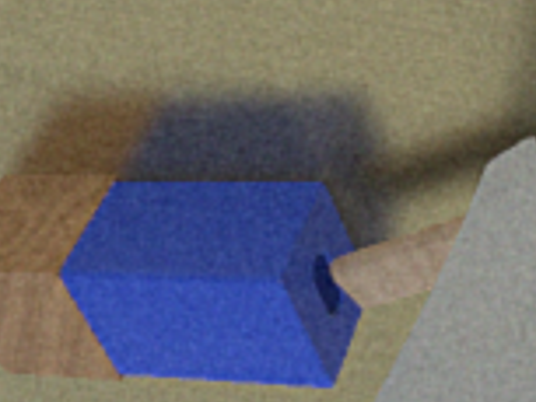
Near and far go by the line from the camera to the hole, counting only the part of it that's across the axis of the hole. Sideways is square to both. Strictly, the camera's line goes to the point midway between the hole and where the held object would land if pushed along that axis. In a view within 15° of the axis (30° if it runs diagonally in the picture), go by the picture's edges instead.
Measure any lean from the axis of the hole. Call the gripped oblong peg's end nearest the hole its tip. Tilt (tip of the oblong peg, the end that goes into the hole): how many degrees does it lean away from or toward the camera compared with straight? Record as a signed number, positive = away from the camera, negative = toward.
17°
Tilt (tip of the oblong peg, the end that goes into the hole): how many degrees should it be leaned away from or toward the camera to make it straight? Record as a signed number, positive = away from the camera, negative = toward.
-17°
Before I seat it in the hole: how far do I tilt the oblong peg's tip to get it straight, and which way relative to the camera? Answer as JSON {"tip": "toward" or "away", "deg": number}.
{"tip": "toward", "deg": 17}
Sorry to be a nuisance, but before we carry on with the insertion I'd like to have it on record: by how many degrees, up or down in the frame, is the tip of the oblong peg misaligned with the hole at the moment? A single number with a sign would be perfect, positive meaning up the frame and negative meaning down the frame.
-14°
